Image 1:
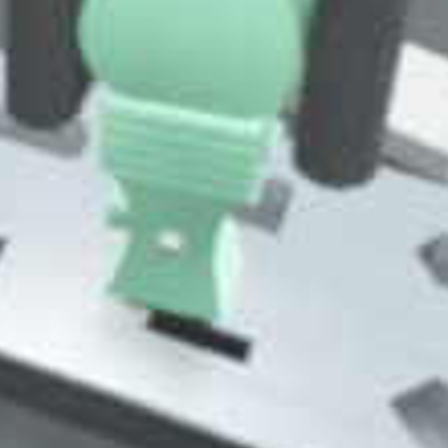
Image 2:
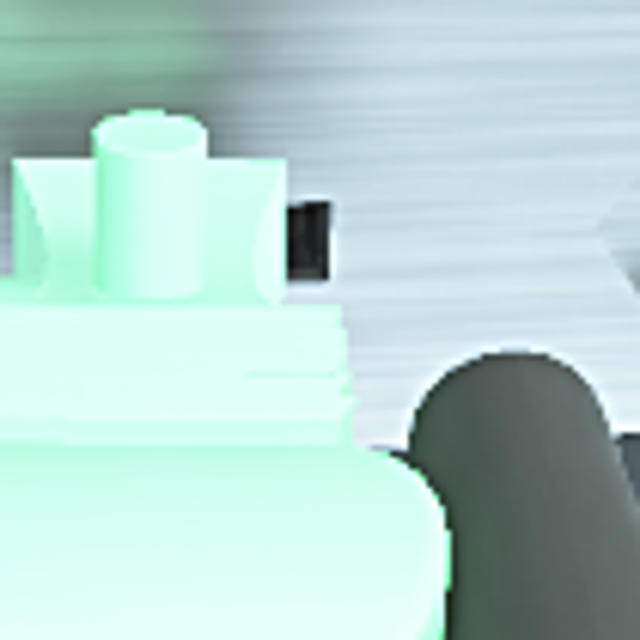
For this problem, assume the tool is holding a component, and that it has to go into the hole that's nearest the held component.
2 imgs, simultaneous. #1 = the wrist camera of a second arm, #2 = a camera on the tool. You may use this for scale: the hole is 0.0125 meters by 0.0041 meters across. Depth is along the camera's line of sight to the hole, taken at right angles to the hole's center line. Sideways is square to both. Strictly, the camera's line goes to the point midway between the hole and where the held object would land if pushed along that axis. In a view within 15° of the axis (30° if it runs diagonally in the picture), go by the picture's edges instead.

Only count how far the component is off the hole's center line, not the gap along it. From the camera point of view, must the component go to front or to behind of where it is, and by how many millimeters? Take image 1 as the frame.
To front, 2.2 mm
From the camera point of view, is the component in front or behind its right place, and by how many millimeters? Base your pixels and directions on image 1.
Behind, 2.2 mm
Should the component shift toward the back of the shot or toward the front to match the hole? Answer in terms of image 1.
Toward the front
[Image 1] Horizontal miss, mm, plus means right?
-4.5 mm
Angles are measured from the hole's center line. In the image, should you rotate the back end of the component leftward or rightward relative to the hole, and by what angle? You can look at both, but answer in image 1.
Rightward, 8°
